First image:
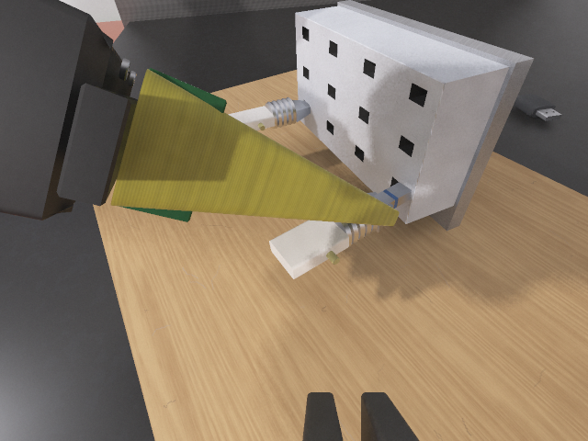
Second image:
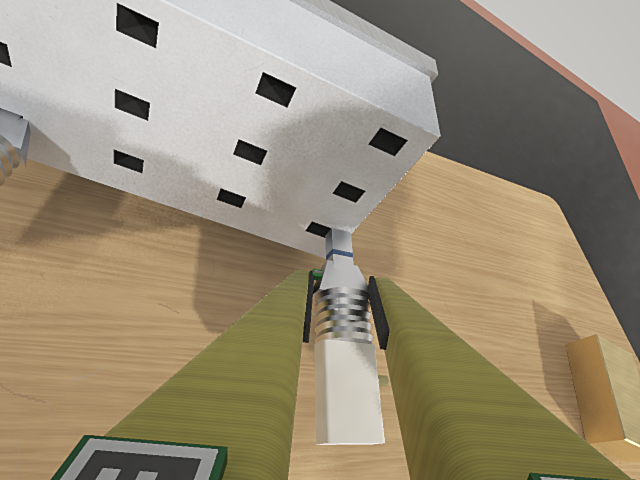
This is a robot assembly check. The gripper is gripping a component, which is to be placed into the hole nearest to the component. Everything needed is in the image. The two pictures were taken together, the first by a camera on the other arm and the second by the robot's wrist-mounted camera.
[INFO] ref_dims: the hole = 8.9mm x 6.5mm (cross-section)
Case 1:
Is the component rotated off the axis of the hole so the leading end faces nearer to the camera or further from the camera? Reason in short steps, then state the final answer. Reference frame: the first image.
If it were straight, the component would be seen about 55° from end-on
It's seen about 52° from end-on
Its rear end leans 55 - 52 = 3° nearer to the camera, so its leading end points further from the camera
Answer: further
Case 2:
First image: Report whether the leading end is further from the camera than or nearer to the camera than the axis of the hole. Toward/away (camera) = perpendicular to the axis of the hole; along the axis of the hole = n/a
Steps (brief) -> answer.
The first image: leading end at [405, 190], hole at [396, 186]
The second image: leading end at [337, 233], hole at [319, 230]
Let g be the gap along the axis, d the offset away from the first image's camera, and s the offset downward in the first image
s ≈ 3.0 mm
In the first image it looks -2.8 mm out along the axis: 0.83 g + 0.56 d - 0.01 s = -2.8
In the second image it looks 6.9 mm across the axis (right is positive): -0.9 d + 0.44 s = 6.9
Solving: g = 0.8 mm, d = -6.2 mm
Answer: nearer
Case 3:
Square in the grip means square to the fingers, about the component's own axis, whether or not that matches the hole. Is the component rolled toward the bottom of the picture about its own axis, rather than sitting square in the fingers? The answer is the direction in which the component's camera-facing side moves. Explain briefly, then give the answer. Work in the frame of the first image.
Across its leading end, its midline runs from [398, 186] to [411, 194]
Square in the fingers, that would run from [398, 188] to [411, 192]
So it's rolled about 21° toward the bottom of the picture
Answer: yes
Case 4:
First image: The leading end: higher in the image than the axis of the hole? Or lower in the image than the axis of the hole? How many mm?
3.0 mm lower
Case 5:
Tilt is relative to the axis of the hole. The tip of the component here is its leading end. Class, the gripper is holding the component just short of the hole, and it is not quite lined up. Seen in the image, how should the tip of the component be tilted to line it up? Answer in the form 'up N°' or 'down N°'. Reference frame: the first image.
down 8°
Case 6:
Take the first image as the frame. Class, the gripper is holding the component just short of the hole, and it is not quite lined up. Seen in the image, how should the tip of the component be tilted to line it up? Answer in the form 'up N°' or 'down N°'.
down 8°
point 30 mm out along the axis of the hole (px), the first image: [342, 205]
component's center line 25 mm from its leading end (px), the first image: [363, 213]
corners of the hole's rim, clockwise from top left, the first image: [392, 176], [404, 186], [401, 197], [390, 186]
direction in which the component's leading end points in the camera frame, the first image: [0.84, -0.44, 0.32]
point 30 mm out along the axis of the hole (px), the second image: [311, 303]
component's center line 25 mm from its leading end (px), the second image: [341, 298]
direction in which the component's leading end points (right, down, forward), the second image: [-0.03, -0.86, 0.52]
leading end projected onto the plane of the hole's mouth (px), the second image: [338, 232]
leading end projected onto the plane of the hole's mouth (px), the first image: [406, 190]
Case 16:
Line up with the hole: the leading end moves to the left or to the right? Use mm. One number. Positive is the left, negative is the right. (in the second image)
6.9
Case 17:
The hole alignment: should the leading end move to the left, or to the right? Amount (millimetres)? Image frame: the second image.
6.9 mm left
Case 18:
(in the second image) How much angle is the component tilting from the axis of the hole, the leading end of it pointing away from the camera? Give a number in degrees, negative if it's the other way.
-6
